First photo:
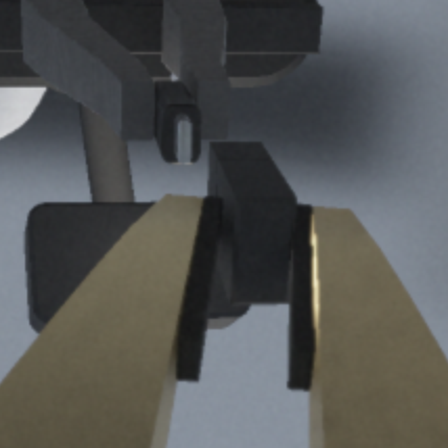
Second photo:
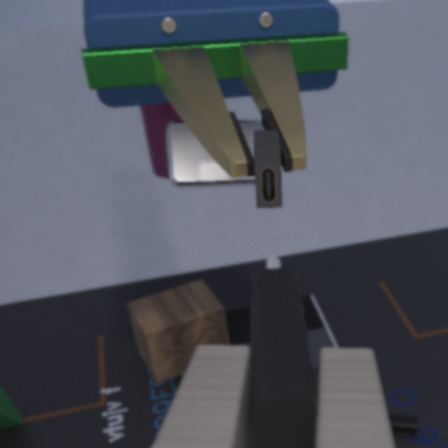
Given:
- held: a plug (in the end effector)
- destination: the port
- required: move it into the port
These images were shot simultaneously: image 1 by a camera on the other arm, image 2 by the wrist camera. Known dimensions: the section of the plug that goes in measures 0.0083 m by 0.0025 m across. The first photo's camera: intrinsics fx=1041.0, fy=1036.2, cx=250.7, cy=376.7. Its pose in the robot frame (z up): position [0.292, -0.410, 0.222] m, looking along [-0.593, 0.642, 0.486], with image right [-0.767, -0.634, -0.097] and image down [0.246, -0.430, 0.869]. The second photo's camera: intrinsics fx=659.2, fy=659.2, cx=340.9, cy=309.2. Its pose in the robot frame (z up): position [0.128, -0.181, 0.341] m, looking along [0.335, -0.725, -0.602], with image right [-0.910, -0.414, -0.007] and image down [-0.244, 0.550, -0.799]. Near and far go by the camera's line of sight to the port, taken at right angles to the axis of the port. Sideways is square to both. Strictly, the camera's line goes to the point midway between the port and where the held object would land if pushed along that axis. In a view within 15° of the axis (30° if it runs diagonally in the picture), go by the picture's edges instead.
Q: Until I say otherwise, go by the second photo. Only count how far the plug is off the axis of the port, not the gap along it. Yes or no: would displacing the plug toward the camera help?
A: No
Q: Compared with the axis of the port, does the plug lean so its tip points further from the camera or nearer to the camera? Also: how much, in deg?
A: 3° further
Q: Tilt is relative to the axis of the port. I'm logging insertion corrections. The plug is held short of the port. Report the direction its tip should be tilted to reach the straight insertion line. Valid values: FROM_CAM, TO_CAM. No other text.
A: TO_CAM
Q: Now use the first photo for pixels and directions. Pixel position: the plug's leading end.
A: (184,142)
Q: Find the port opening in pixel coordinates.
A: (233,189)
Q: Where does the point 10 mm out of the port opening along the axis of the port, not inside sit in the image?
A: (222,168)
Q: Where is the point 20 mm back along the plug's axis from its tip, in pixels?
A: (175,122)
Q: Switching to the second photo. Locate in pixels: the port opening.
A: (268,185)
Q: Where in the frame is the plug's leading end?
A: (273,277)
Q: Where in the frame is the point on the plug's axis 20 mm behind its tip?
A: (278,343)
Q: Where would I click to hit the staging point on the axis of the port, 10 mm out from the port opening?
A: (269,202)
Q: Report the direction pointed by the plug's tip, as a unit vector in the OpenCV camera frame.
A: [-0.12, -0.51, 0.85]
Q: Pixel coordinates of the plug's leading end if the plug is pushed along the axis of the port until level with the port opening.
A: (267,150)
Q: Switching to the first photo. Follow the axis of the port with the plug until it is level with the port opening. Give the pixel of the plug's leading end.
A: (229,257)
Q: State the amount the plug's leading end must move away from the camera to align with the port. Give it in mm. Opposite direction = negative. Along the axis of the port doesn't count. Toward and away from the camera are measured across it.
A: -8.4
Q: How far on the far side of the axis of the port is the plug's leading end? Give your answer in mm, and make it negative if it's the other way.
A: 8.4
